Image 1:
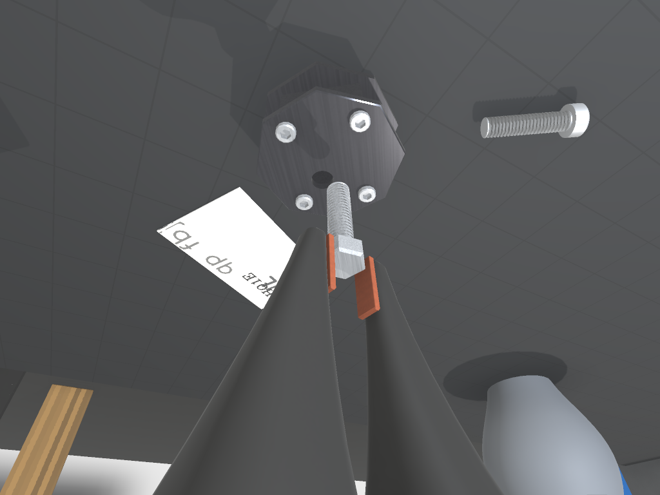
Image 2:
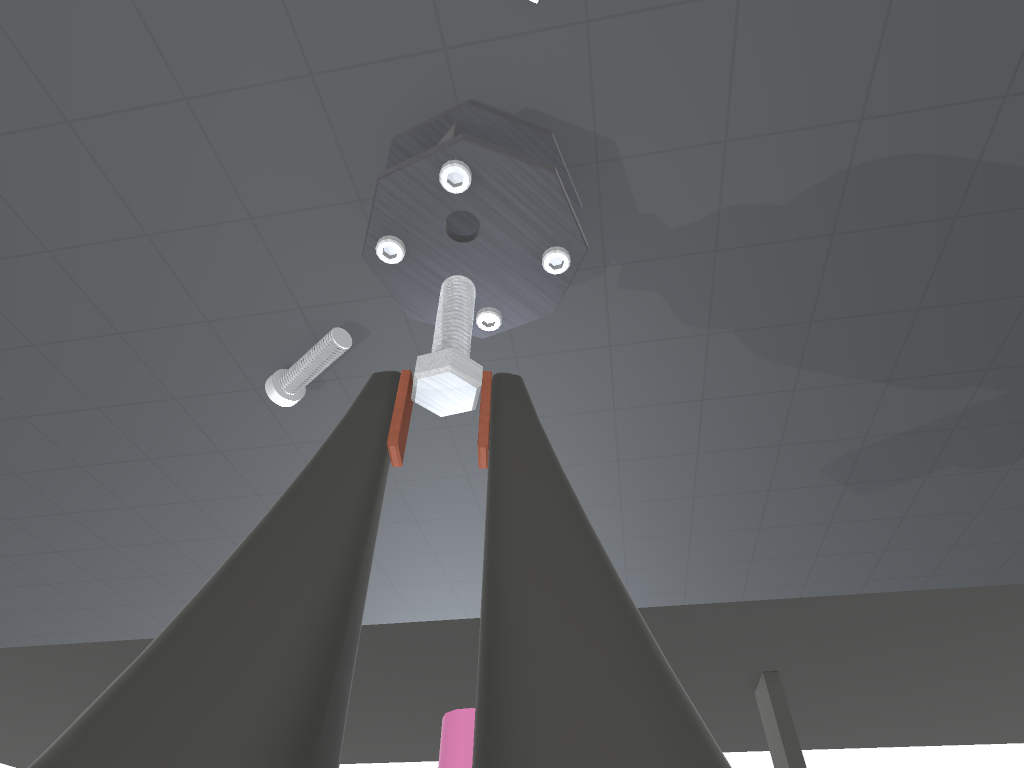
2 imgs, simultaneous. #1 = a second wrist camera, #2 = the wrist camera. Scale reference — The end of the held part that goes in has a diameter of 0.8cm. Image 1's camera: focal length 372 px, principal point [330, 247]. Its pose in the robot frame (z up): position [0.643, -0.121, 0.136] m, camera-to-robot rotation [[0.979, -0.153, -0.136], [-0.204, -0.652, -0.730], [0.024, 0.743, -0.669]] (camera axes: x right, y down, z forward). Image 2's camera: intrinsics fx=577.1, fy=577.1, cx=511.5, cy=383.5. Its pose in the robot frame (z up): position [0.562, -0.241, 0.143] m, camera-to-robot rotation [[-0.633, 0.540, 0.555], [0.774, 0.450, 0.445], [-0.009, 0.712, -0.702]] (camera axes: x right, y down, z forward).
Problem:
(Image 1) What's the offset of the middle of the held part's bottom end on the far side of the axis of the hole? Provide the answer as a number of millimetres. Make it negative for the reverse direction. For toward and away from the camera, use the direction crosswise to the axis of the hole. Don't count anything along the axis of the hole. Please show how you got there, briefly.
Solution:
Image 1: tip at [338, 190], hole at [322, 180]
Image 2: tip at [458, 288], hole at [462, 226]
Let g be the gap along the axis, d the offset away from image 1's camera, and s the offset to the right in image 1
s ≈ 5.4 mm
In image 1 it looks 3.5 mm out along the axis: 0.61 g + 0.79 d - 0.02 s = 3.5
In image 2 it looks 13.6 mm out along the axis: 0.51 g - 0.54 d + 0.67 s = 13.6
Solving: g = 13.4 mm, d = -5.8 mm
Answer: -5.8
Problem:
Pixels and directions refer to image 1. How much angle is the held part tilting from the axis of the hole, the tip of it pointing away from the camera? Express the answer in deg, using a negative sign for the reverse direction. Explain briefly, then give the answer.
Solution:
If it were straight, the held part would be seen about 39° from end-on
It's seen about 39° from end-on
Its back end leans 39 - 39 = 0°
Answer: 0
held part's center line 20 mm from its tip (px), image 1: [340, 232]
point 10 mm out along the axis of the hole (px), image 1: [322, 197]
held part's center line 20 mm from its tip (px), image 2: [451, 347]
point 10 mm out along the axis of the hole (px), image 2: [459, 250]
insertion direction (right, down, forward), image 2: [0.01, -0.71, 0.70]
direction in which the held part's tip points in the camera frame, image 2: [0.01, -0.71, 0.70]
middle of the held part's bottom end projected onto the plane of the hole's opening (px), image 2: [462, 255]
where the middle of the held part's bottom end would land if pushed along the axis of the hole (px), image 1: [336, 166]
